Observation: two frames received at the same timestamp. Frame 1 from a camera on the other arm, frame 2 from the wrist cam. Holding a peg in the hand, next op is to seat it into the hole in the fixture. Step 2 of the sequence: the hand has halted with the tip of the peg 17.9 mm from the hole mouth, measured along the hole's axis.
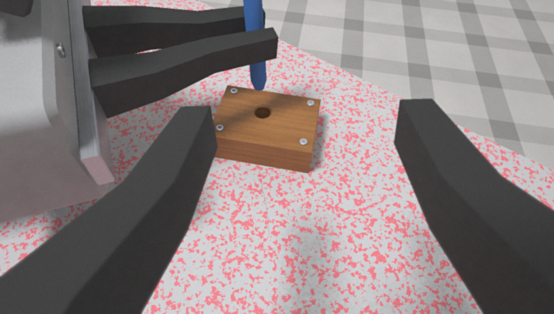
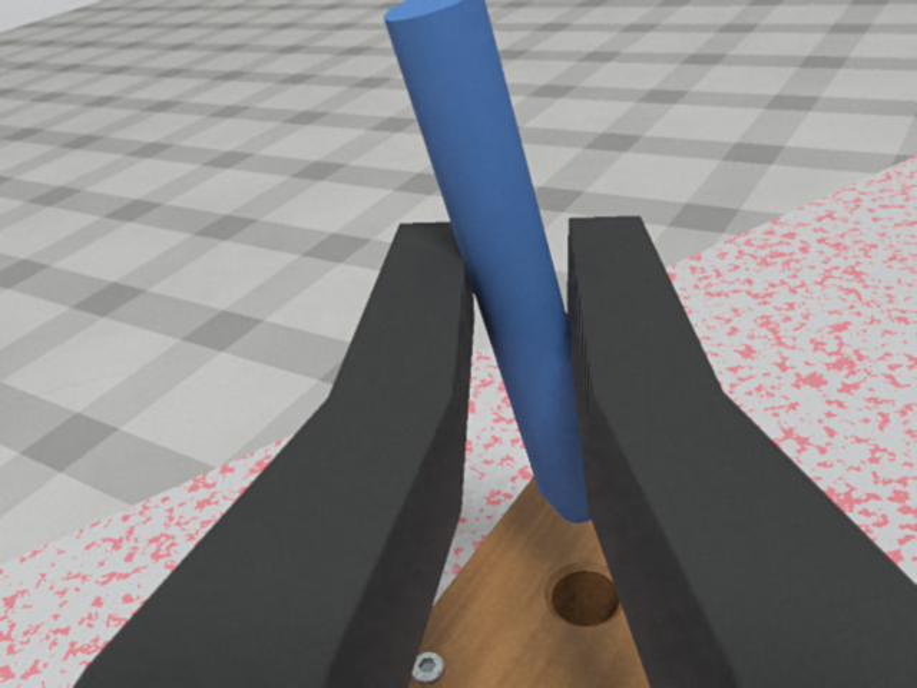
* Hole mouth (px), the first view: (262, 111)
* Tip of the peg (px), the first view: (259, 87)
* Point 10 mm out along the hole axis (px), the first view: (262, 98)
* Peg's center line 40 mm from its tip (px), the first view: (253, 10)
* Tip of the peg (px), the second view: (580, 507)
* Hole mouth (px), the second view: (585, 593)
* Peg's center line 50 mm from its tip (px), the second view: (461, 103)
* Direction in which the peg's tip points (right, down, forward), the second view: [0.28, 0.79, 0.54]
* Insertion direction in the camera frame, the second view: [0.14, 0.82, 0.55]
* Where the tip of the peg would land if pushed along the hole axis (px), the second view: (588, 605)
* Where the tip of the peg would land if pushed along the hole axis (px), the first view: (259, 112)
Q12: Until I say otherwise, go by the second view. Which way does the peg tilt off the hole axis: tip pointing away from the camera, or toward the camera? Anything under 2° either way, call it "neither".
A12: neither
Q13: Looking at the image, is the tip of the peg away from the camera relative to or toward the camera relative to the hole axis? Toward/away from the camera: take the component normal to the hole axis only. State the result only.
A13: Toward
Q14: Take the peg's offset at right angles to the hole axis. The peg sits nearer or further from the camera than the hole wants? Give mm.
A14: Nearer, 2.0 mm.
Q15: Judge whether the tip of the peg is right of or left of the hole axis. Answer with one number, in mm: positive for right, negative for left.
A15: 0.3
